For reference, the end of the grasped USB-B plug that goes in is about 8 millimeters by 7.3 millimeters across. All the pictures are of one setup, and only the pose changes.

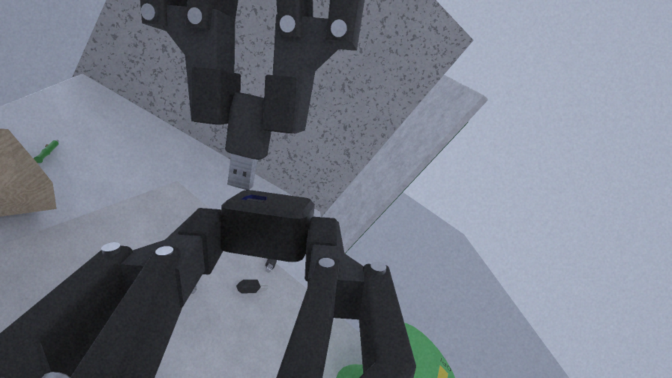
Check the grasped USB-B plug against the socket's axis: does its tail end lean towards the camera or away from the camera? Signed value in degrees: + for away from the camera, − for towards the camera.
-4
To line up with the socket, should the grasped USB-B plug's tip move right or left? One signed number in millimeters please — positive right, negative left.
+5
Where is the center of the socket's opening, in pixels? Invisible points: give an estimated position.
(255, 198)

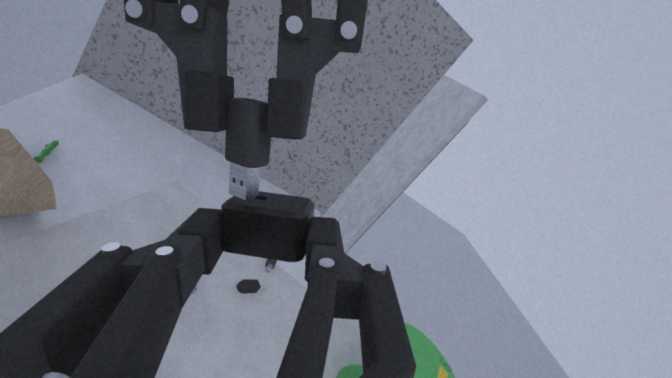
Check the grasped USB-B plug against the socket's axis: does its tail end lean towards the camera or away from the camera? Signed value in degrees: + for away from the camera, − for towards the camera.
-5
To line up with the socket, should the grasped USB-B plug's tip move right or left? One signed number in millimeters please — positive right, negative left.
+4
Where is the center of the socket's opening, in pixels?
(255, 198)

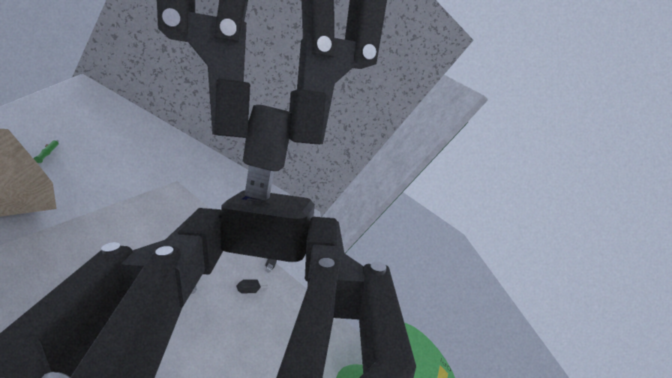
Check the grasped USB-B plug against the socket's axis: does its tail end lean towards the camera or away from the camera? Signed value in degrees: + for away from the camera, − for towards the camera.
-5
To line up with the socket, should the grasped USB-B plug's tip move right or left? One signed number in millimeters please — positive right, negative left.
-1
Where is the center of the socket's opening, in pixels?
(255, 198)

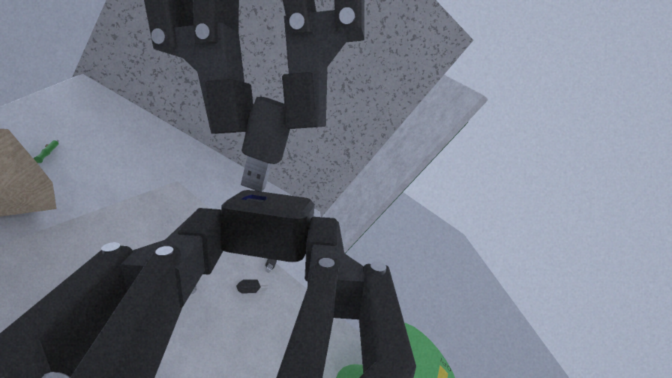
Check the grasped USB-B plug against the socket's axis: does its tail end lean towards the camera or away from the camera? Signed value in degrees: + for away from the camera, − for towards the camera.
-8
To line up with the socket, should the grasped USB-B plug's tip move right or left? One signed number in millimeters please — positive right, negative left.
+1
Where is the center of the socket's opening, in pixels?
(255, 198)

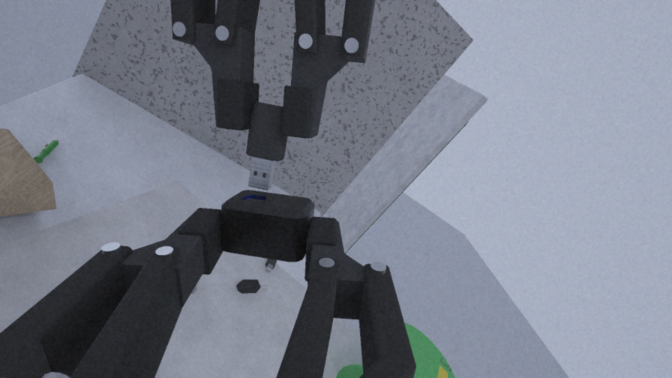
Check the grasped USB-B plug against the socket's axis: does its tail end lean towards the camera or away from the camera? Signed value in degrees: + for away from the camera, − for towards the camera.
+1
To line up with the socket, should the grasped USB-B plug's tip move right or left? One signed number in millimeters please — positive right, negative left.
-2
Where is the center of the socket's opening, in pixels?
(255, 198)

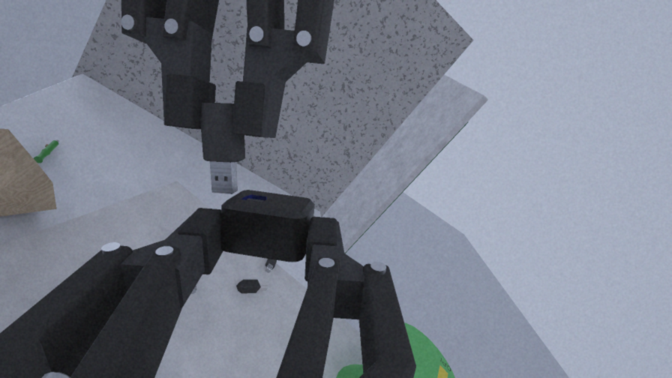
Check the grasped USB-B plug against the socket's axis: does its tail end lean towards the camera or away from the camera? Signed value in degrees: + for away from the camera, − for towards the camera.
+1
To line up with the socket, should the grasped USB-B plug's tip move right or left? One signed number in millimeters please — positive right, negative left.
+10
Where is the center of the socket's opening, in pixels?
(255, 198)

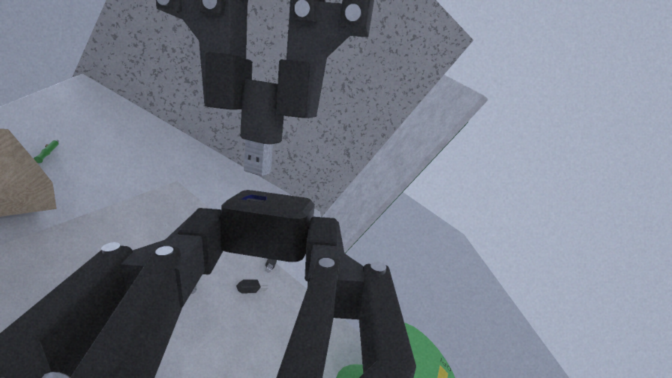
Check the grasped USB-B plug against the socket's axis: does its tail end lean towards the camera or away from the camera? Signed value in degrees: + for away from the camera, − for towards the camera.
-3
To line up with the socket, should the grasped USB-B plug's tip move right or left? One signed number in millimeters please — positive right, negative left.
-1
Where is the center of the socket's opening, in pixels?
(255, 198)

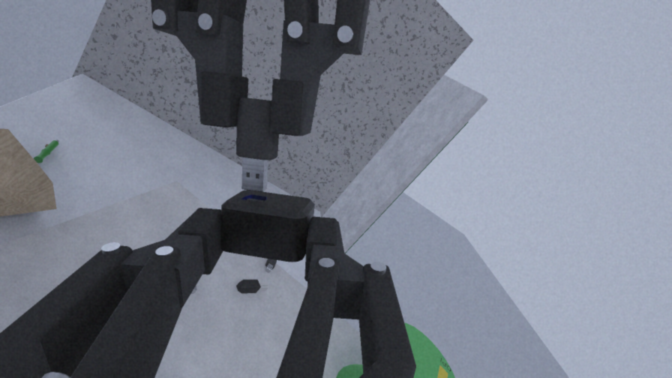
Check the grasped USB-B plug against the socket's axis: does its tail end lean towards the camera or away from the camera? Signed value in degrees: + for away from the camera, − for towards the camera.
0
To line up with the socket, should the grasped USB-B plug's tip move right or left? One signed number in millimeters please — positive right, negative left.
0
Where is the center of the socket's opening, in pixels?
(255, 198)
